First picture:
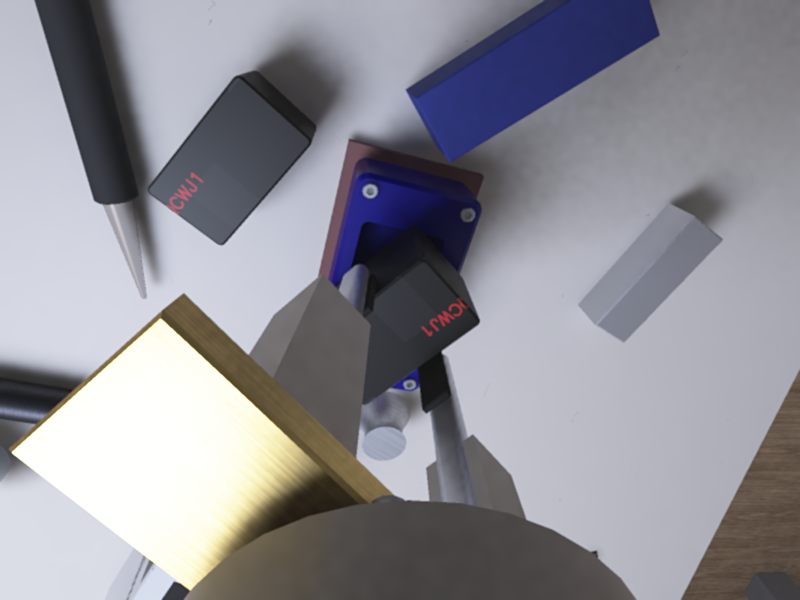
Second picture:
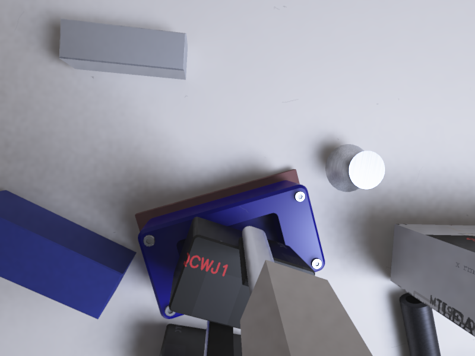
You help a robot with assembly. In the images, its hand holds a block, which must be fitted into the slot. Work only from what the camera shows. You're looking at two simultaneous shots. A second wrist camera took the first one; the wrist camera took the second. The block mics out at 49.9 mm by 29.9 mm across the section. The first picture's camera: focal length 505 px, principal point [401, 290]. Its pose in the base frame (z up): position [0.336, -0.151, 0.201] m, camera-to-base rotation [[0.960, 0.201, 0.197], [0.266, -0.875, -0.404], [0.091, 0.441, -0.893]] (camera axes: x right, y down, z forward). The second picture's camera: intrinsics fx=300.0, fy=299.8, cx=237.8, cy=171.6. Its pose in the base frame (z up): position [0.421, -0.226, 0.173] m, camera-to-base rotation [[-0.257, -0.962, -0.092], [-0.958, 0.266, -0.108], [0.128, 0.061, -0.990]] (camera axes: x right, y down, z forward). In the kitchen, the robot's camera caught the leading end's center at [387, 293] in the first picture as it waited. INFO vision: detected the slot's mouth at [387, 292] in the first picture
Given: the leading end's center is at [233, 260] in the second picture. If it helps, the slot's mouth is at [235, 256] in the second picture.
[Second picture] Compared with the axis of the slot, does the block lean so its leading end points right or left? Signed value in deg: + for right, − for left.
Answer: -1

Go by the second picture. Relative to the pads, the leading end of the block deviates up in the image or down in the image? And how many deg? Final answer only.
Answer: Down, 9 degrees

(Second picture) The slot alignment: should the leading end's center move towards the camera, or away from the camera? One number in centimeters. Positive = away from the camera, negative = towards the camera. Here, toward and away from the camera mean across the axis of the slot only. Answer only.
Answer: -0.04

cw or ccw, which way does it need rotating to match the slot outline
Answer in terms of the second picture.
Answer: ccw

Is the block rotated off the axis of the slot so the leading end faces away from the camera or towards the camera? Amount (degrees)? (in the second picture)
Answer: Towards, 1 degree

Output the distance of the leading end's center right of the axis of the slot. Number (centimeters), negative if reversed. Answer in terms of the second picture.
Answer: -0.14
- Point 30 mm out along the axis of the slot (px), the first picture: [393, 333]
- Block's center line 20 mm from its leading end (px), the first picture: [390, 321]
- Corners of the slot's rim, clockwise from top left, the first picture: [362, 220], [446, 239], [408, 355], [332, 341]
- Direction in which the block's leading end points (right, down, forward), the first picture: [-0.07, -0.45, 0.89]
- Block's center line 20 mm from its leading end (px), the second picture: [240, 278]
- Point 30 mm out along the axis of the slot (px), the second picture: [244, 282]
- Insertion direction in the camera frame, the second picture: [-0.13, -0.06, 0.99]
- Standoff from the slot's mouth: 0.38 cm
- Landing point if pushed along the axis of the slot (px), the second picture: [232, 258]
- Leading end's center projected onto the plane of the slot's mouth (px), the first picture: [386, 289]
